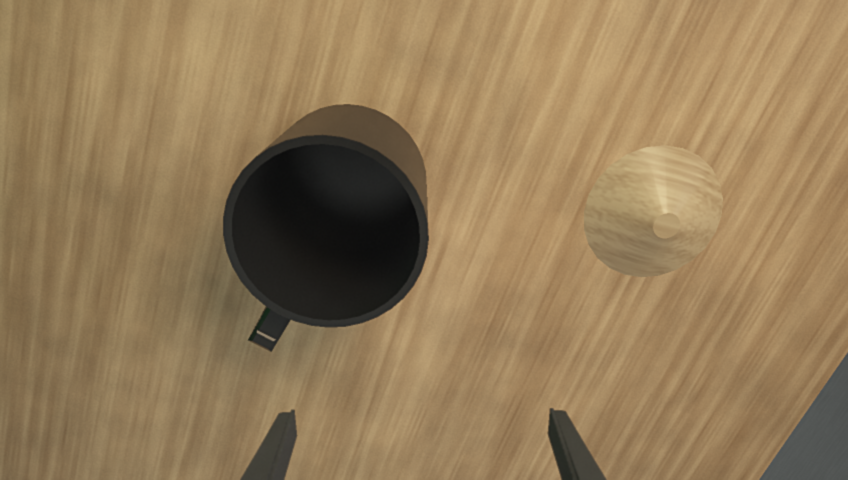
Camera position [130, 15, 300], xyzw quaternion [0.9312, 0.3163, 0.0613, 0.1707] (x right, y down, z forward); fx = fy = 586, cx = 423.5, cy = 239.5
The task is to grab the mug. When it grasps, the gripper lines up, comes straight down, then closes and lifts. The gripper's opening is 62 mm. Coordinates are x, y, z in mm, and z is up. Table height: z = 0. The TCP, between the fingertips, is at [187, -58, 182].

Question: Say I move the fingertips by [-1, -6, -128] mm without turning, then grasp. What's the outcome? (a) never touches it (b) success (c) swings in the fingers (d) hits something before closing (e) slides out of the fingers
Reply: b

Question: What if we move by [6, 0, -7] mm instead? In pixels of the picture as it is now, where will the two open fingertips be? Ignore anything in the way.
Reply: [319, 416] and [559, 414]

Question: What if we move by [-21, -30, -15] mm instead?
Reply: [182, 419] and [406, 417]
